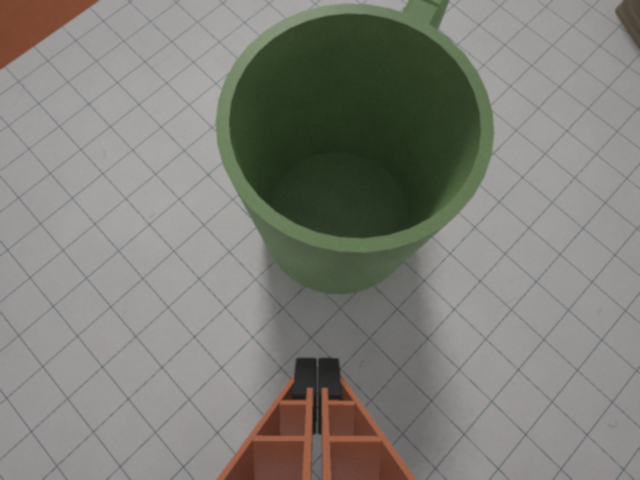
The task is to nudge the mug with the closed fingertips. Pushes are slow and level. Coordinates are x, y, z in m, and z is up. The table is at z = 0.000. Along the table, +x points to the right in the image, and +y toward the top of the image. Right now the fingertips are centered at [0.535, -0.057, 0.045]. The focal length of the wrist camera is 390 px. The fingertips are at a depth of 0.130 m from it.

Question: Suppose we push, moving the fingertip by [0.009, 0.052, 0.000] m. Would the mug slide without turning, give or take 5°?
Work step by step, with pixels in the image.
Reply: The push goes from [317, 376] to [343, 227].
In the image, it goes mostly up.
The center of mass is at [349, 175]. Projected to the push's height, it's at [351, 169].
The push's line passes through the center of mass.
Pushing up, through the center of mass, slides it with almost no turn.
Answer: Yes.

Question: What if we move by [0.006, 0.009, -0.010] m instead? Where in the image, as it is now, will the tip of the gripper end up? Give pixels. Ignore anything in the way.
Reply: [334, 348]

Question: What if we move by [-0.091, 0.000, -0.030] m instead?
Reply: [94, 369]
